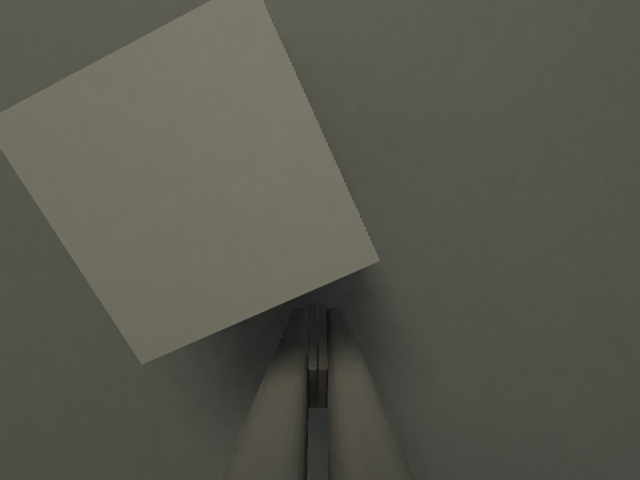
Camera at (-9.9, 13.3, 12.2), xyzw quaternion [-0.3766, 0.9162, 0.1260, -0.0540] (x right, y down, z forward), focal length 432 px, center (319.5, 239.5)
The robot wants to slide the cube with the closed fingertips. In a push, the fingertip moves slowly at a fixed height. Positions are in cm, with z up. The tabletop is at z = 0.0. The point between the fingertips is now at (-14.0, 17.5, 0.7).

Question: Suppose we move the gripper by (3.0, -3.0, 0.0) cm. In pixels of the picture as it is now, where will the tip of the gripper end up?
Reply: (314, 181)

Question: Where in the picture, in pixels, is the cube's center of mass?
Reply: (221, 175)

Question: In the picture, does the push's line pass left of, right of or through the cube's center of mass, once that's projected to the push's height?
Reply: Right of it

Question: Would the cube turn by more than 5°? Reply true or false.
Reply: true
